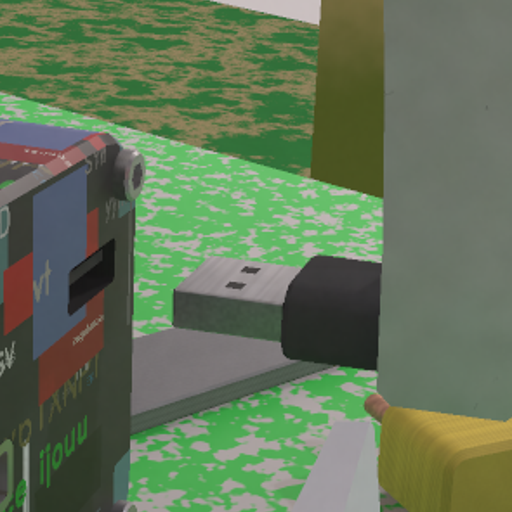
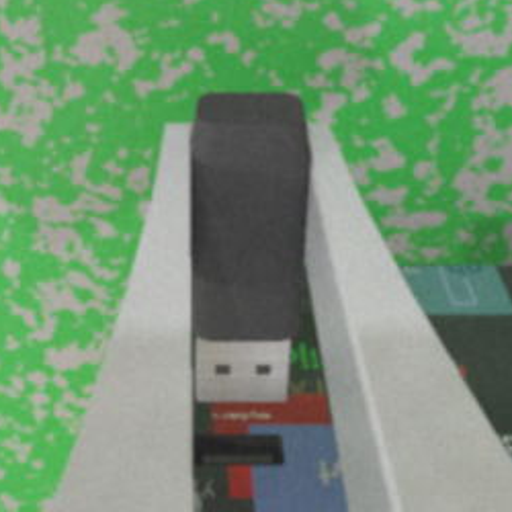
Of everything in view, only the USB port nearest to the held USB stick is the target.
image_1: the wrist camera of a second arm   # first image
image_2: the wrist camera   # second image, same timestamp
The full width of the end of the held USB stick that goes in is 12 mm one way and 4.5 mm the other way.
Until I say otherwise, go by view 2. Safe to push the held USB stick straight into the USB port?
Yes. It's lined up and straight, so slide it straight in.

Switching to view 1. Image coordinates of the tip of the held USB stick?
[191, 290]

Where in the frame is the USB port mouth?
[92, 276]

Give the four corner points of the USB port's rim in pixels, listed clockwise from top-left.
[68, 271], [115, 236], [114, 280], [68, 318]

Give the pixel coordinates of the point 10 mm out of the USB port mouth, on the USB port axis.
[181, 288]

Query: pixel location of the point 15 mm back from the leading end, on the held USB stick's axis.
[326, 308]

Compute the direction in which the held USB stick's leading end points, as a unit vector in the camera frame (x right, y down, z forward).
[-0.99, -0.14, 0.03]

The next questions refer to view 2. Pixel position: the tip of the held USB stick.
[240, 389]

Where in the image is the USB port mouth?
[237, 449]

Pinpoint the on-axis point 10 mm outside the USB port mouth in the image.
[239, 395]

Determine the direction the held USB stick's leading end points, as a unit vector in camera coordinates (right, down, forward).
[0.00, 0.91, 0.41]

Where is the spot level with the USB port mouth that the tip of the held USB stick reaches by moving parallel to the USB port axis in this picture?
[238, 450]

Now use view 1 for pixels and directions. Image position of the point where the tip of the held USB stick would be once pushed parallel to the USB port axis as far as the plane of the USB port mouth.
[91, 276]
